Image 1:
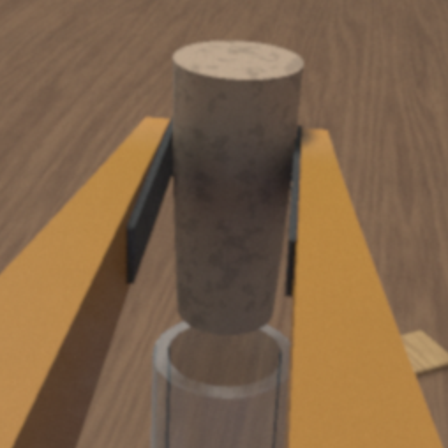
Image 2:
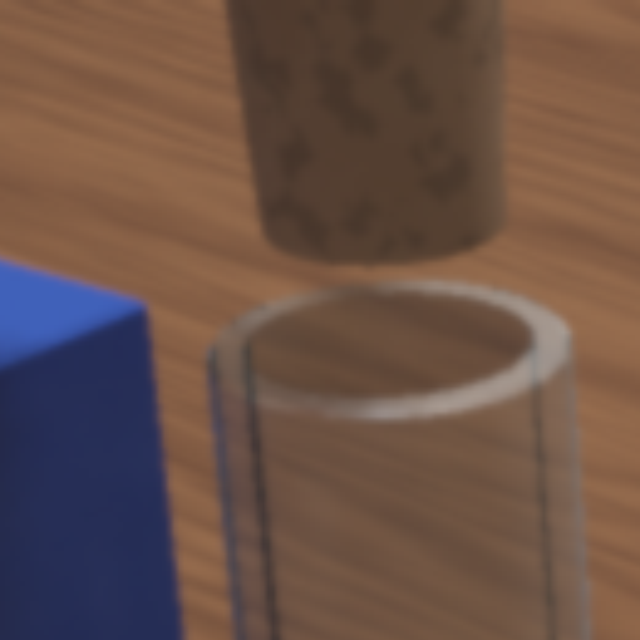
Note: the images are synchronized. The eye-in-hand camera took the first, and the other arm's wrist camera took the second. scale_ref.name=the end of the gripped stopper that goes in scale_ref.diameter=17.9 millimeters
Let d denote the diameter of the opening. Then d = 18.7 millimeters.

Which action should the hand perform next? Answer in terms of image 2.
It's lined up and straight, so slide it straight in.
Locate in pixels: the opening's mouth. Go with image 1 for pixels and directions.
(224, 352)
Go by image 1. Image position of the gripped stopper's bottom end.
(225, 308)
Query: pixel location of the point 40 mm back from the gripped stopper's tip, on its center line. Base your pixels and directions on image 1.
(237, 70)
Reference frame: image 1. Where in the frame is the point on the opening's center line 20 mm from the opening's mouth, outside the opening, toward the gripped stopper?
(230, 242)
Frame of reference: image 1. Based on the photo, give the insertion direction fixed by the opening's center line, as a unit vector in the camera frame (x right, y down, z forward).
[-0.05, 0.93, 0.36]
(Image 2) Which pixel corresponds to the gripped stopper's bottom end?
(384, 223)
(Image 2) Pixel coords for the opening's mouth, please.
(389, 343)
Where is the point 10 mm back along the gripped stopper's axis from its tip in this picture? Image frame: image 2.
(371, 70)
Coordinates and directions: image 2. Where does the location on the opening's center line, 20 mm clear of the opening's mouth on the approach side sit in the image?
(363, 41)
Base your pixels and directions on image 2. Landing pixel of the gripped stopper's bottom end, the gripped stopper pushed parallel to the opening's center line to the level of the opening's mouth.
(394, 343)
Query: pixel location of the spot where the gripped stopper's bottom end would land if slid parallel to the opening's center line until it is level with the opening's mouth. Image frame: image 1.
(223, 351)
